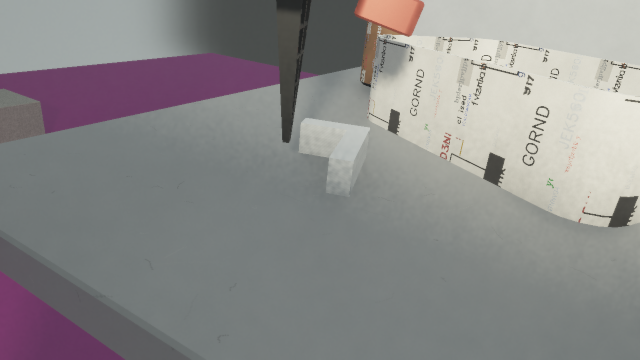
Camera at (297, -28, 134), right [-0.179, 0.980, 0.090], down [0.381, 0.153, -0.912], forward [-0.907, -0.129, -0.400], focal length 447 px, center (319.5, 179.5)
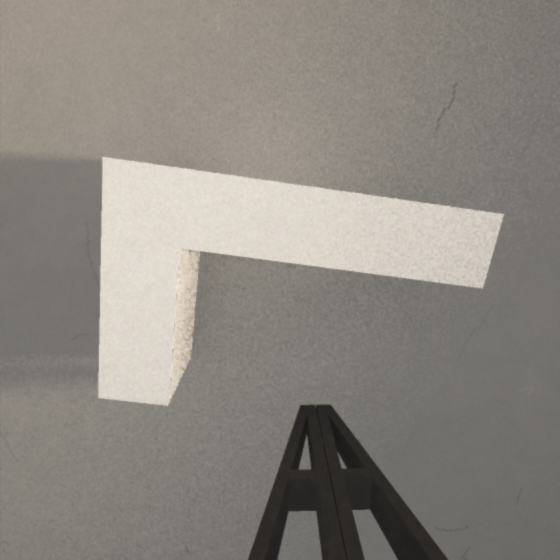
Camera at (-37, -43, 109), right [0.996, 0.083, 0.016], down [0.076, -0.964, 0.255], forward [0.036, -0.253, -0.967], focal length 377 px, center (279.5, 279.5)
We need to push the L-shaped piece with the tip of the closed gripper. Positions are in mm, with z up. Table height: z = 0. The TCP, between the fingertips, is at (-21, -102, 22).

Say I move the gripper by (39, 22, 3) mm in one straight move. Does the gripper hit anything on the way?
No.
